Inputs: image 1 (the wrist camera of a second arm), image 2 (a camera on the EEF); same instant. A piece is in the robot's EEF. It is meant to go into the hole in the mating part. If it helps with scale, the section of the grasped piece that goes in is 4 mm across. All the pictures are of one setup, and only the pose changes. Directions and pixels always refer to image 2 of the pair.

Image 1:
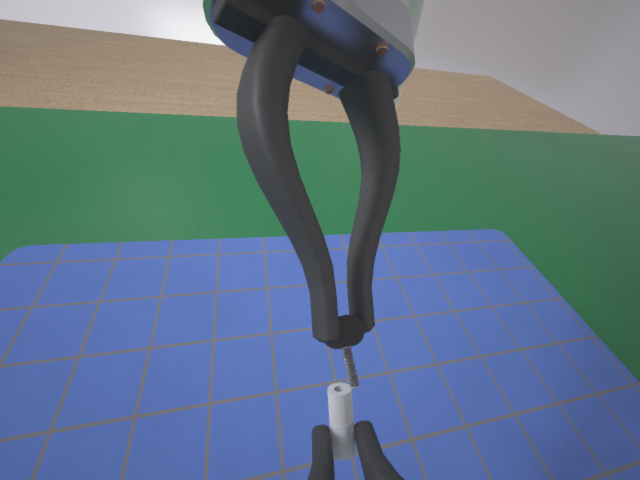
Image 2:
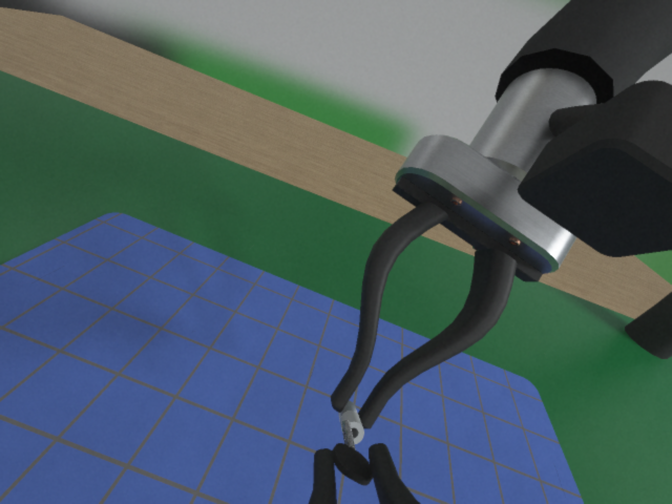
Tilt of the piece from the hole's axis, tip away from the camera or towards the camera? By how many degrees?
13° towards
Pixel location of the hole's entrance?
(353, 433)
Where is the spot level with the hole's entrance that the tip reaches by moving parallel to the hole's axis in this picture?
(345, 421)
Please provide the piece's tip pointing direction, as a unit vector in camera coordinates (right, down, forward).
[-0.09, -0.13, 0.99]
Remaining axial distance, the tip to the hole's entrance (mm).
1.4 mm

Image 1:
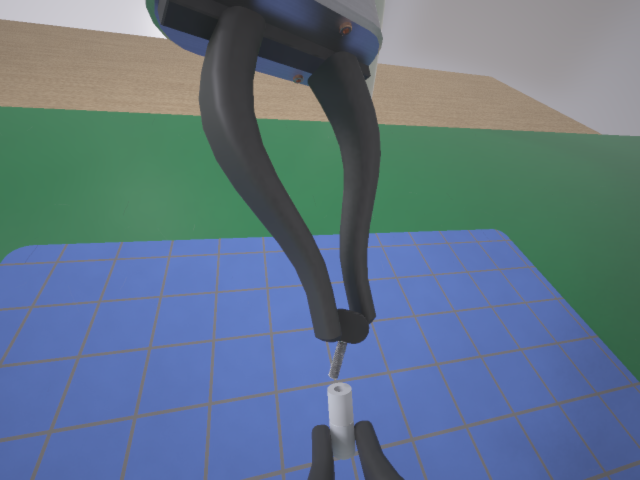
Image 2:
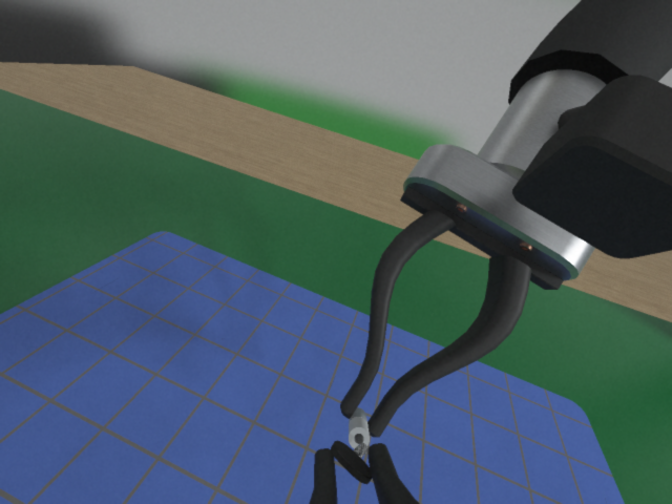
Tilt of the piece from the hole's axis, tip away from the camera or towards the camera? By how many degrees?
14° away
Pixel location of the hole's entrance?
(359, 438)
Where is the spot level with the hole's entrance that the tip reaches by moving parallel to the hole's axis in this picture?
(362, 442)
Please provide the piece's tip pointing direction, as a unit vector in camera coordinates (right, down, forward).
[0.29, 0.36, 0.89]
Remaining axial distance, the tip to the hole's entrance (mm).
4.7 mm

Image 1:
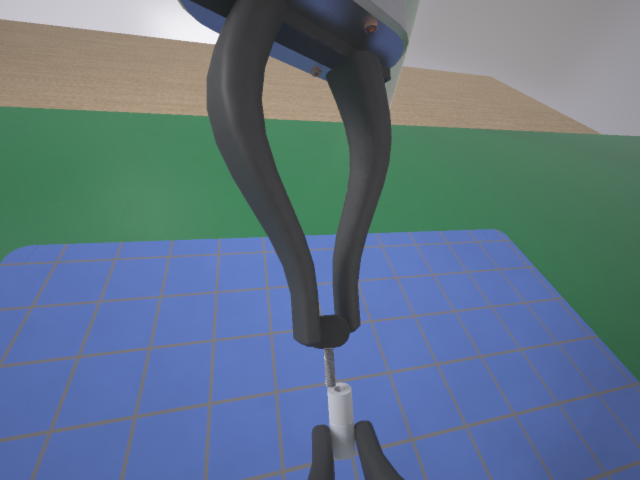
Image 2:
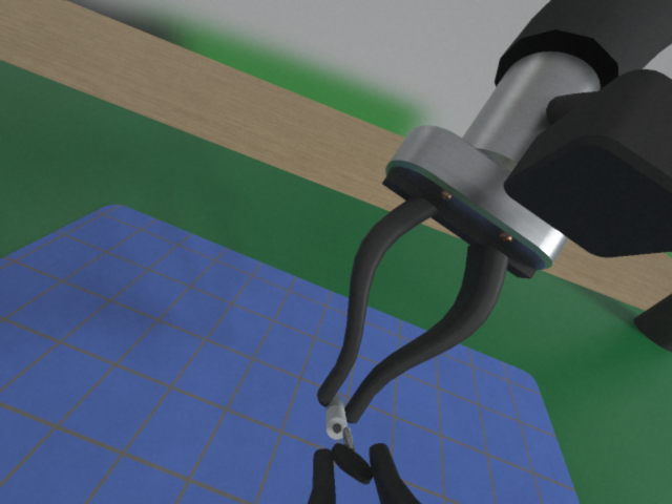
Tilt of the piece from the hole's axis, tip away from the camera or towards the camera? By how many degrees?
0°
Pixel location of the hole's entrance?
(337, 428)
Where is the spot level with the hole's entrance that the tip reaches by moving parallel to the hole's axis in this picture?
(346, 428)
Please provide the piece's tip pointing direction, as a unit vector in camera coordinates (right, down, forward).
[-0.06, 0.06, 1.00]
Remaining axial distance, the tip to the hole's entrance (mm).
2.6 mm

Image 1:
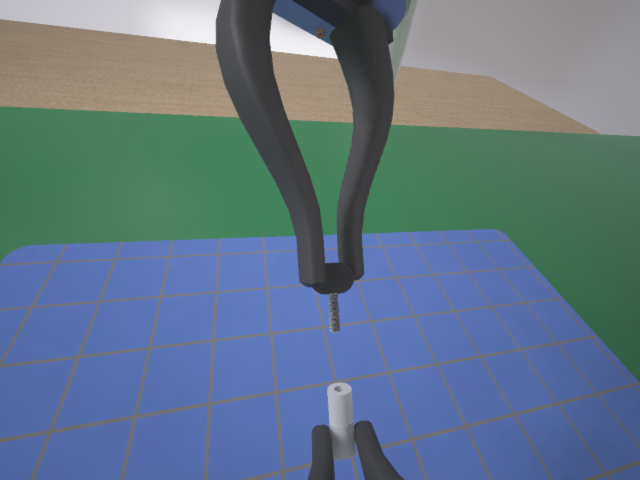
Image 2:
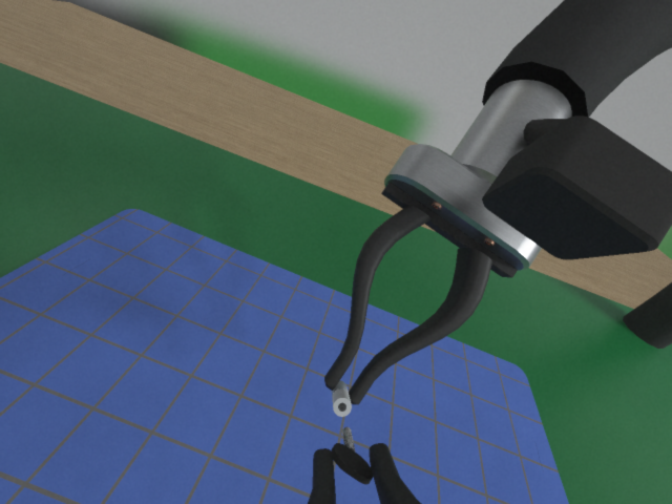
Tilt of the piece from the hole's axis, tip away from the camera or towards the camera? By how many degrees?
0°
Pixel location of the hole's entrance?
(342, 407)
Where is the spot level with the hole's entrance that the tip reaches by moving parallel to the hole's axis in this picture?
(342, 407)
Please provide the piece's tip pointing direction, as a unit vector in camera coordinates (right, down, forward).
[-0.06, 0.06, 1.00]
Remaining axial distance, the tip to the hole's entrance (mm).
22.4 mm

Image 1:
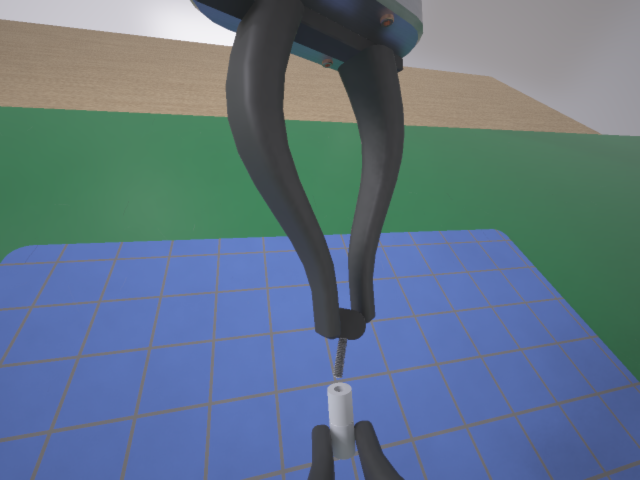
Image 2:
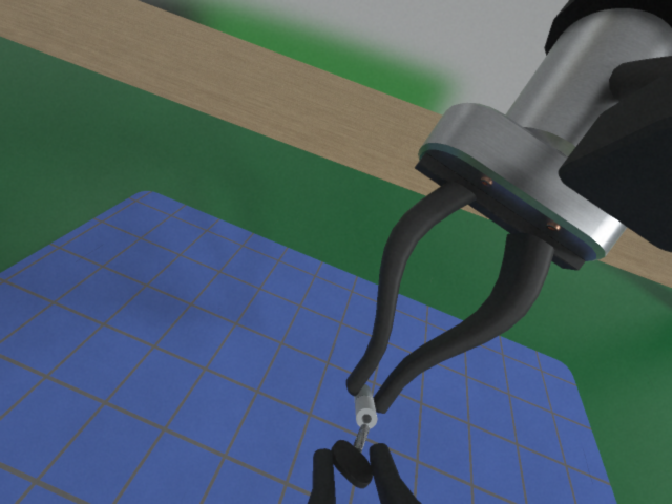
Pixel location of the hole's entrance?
(366, 418)
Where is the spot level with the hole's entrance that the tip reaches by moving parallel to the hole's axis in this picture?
(364, 422)
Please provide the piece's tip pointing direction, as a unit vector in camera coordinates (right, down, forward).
[0.33, -0.04, 0.94]
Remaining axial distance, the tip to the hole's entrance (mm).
3.7 mm
